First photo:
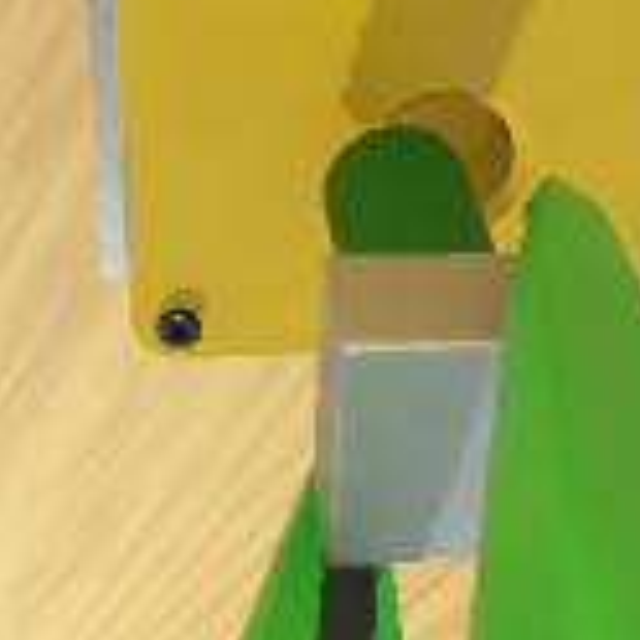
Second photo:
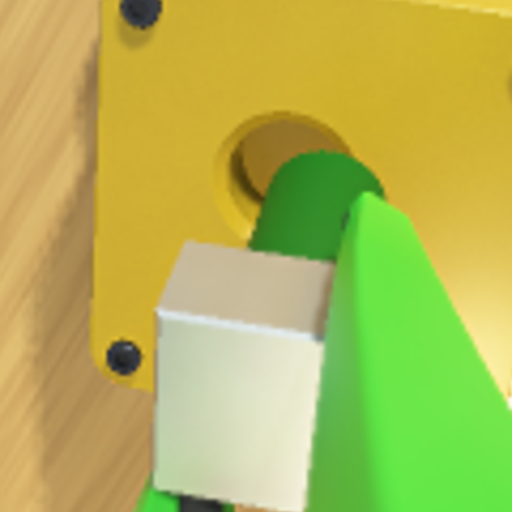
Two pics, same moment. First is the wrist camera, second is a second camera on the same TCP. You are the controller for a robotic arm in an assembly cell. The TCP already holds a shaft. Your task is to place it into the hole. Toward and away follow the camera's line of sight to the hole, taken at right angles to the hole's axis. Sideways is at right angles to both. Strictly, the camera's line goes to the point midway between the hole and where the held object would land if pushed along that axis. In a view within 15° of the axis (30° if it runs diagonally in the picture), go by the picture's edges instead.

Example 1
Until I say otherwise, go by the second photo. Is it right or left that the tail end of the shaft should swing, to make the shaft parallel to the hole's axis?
Left

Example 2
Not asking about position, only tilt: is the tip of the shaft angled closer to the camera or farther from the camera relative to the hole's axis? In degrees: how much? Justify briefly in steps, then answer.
If it were straight, the shaft would be seen about 23° from end-on
It's seen about 30° from end-on
Its tail end leans 30 - 23 = 7° farther from the camera, so its tip points closer to the camera
So: 7° closer

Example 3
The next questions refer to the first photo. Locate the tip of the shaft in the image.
(395, 191)

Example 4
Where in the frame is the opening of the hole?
(444, 169)

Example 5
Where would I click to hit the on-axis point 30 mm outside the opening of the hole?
(501, 351)

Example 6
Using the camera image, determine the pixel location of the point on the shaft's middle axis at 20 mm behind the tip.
(425, 292)

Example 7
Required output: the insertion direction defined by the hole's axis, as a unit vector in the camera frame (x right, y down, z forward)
[-0.16, -0.69, 0.71]

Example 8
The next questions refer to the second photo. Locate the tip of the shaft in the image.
(326, 205)

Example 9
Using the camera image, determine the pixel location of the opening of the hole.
(285, 185)

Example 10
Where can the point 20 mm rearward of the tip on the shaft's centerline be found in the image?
(302, 288)

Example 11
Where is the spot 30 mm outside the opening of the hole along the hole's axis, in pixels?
(239, 280)

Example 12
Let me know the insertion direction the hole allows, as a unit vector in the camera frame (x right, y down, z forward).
[0.20, -0.49, 0.85]

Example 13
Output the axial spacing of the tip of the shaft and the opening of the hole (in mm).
4.1

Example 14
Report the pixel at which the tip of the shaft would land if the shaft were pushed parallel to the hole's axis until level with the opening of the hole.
(330, 193)

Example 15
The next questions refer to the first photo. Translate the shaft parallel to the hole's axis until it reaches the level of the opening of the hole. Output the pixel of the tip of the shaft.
(389, 169)

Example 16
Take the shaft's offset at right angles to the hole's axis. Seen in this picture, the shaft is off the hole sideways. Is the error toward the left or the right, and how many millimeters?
Toward the left, 5.7 mm
